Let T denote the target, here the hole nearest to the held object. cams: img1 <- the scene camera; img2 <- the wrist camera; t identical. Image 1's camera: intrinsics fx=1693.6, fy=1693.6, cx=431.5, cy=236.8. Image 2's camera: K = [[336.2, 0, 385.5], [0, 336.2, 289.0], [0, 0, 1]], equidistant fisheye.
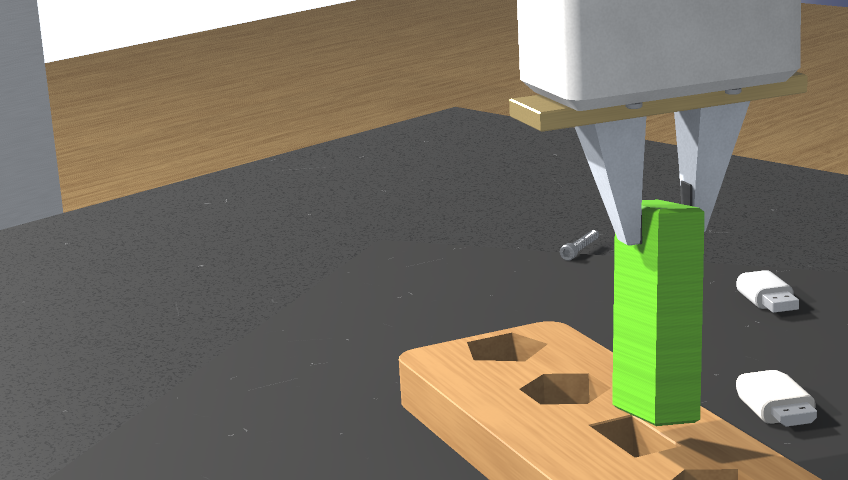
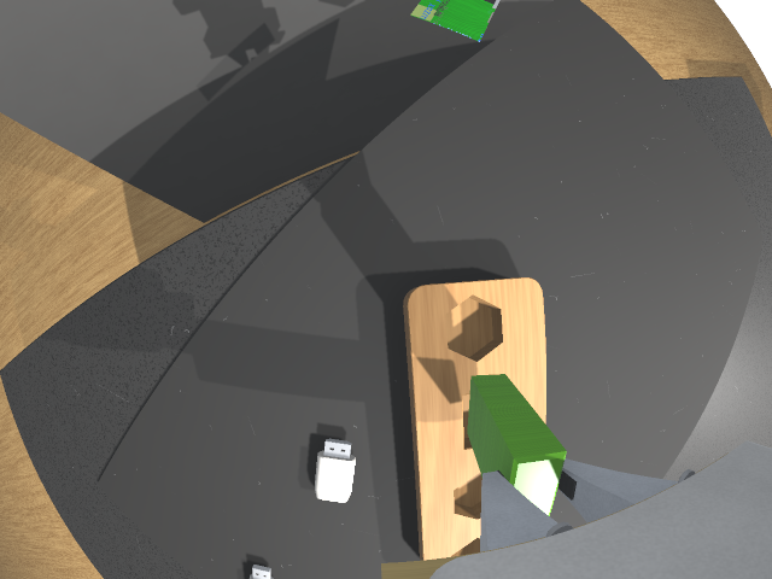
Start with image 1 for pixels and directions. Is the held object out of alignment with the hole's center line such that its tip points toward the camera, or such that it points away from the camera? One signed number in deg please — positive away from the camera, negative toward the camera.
-10
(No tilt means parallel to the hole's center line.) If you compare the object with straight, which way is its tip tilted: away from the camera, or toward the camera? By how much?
Toward the camera, 10 degrees
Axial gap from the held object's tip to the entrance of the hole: 11.9 mm
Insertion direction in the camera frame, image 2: [-0.06, 0.05, 1.00]
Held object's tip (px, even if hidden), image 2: (485, 403)
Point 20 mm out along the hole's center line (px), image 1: (632, 379)
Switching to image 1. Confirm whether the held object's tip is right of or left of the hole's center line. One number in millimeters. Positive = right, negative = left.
7.2
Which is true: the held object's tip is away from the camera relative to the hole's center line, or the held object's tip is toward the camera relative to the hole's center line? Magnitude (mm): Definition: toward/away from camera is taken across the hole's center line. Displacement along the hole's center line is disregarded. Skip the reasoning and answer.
Toward, 11.1 mm
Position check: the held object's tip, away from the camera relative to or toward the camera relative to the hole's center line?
Toward
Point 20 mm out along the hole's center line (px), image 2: (492, 434)
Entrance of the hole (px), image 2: (479, 420)
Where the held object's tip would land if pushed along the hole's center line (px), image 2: (477, 396)
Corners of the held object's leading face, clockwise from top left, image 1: (617, 408), (654, 405), (694, 422), (656, 426)
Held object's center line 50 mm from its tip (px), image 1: (658, 263)
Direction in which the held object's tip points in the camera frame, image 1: [0.00, 0.99, 0.12]
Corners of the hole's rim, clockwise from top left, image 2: (462, 395), (493, 390), (494, 443), (464, 449)
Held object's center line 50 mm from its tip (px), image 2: (516, 462)
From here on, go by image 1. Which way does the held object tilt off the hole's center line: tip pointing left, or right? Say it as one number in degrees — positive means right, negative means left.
-2
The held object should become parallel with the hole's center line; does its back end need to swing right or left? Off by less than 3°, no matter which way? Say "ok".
ok
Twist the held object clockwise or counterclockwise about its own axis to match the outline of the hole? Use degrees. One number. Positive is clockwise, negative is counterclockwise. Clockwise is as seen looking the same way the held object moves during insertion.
-3
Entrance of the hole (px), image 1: (633, 435)
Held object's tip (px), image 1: (655, 415)
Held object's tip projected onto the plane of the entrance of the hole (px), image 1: (655, 449)
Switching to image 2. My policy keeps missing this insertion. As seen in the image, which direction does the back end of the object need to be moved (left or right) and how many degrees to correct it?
Right, 6 degrees
